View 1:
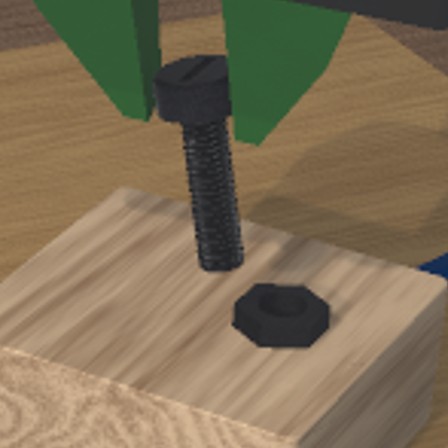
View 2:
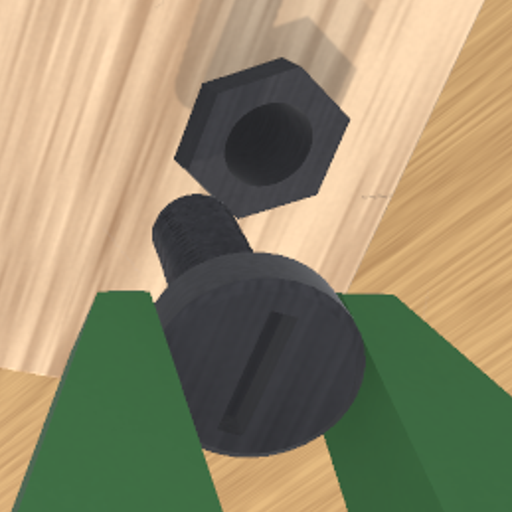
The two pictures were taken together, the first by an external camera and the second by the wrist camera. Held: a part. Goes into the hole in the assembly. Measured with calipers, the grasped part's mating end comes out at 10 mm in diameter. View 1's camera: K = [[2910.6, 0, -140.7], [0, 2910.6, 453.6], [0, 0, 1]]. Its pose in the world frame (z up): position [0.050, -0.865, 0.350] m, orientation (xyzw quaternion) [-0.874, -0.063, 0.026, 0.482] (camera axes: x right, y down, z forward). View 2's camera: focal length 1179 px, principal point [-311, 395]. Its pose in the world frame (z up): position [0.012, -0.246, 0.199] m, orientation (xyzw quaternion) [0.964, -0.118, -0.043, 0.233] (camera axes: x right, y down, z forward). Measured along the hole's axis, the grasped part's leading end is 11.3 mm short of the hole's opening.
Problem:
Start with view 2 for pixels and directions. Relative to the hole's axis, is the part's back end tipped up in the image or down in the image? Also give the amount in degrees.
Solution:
up, 1 degree

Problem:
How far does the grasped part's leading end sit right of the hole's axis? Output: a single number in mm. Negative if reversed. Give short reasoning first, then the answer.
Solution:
Tip at [192, 229], hole at [268, 145]
Gap along the axis ≈ 11.3 mm
Pushed straight in, it lands at [163, 202]
Its miss has a component of 92.6 px left
Scale that way ≈ 7.49 px/mm
Offset = 92.6 / 7.49 = 12.4 mm
So: -12.4

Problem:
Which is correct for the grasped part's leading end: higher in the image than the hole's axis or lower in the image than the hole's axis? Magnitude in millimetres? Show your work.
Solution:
Tip at [192, 229], hole at [268, 145]
Gap along the axis ≈ 11.3 mm
Pushed straight in, it lands at [163, 202]
Its miss has a component of 58.8 px down in the image
Scale that way ≈ 7.38 px/mm
Offset = 58.8 / 7.38 = 8.0 mm
So: lower, 8.0 mm
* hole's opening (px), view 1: [282, 304]
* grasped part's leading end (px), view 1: [221, 263]
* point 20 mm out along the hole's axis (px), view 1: [291, 222]
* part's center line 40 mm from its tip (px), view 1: [199, 89]
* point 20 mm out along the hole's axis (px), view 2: [337, 190]
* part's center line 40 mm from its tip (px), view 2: [248, 356]
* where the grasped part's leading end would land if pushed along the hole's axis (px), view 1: [217, 309]
